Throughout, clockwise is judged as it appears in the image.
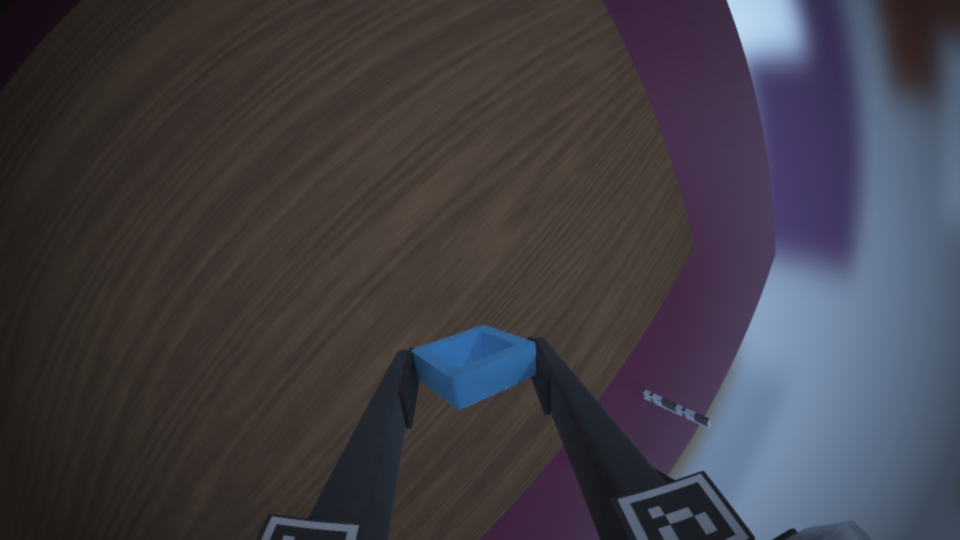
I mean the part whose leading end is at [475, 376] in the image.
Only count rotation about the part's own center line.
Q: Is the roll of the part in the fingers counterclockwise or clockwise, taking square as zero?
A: Counterclockwise
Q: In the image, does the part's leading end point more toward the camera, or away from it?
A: Away
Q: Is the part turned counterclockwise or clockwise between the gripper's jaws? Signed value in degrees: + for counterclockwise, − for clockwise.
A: 29
